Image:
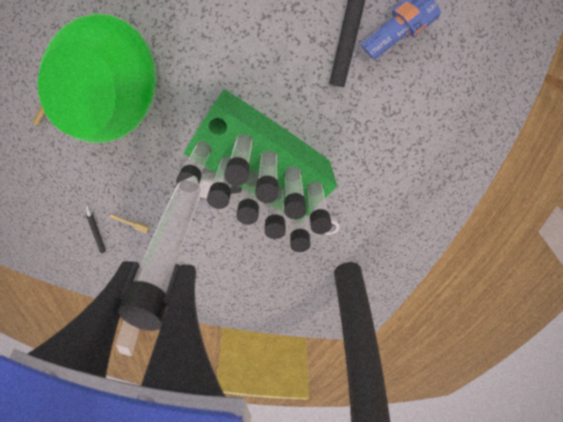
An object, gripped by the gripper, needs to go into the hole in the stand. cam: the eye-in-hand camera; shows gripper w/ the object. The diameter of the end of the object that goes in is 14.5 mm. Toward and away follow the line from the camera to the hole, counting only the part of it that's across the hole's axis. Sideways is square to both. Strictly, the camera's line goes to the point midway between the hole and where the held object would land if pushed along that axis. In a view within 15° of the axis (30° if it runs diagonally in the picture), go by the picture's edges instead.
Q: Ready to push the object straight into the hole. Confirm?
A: Yes. It's lined up and straight, so guide it straight in.
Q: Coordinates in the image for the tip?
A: (194, 178)
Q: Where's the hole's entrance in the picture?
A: (217, 126)
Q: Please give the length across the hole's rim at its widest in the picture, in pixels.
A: 19 px
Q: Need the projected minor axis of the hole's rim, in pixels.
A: 17 px
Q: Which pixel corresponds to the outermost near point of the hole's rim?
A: (221, 118)
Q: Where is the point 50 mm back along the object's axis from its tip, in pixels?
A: (170, 235)
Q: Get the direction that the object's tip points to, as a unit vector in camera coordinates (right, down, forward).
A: [0.01, -0.61, 0.80]
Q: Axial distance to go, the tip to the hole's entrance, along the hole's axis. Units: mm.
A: 82.9 mm
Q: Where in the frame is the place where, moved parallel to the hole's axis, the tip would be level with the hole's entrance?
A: (217, 126)
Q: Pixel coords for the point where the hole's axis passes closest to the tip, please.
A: (193, 179)
